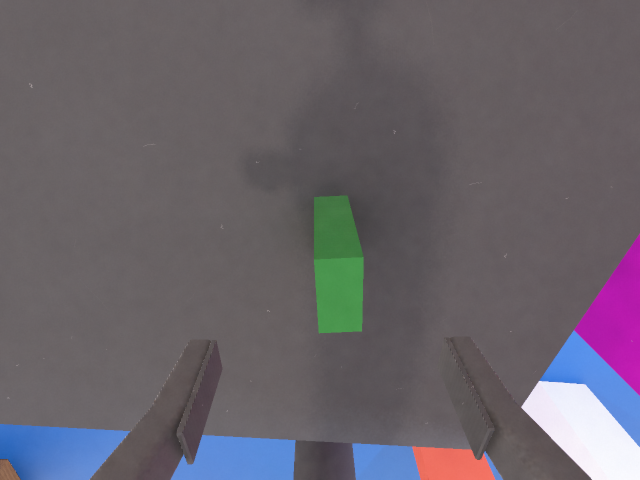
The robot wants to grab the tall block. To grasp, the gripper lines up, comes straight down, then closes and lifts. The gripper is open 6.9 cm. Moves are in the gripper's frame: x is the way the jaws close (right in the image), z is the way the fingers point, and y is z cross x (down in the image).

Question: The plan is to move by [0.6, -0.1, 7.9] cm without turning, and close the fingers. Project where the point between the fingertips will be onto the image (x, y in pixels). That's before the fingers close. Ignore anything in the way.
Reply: [334, 234]

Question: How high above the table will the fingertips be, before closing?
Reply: 4.9 cm

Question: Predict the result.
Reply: It's held firmly, and lifts cleanly.
